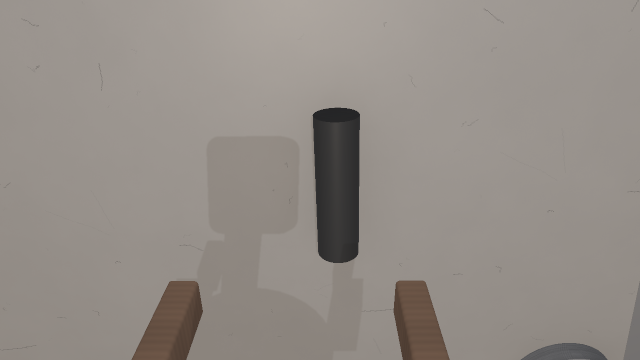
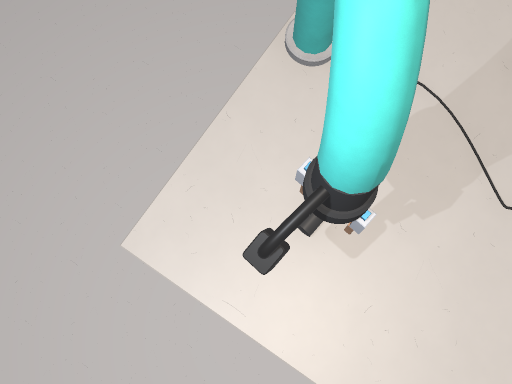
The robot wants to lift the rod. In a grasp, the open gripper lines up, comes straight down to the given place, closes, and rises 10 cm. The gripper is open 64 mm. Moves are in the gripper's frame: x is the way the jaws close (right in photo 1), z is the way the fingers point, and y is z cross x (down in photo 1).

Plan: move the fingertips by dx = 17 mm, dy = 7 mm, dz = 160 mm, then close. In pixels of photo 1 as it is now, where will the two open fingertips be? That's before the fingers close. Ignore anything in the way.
(289, 141) and (386, 140)

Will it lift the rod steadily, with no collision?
Yes
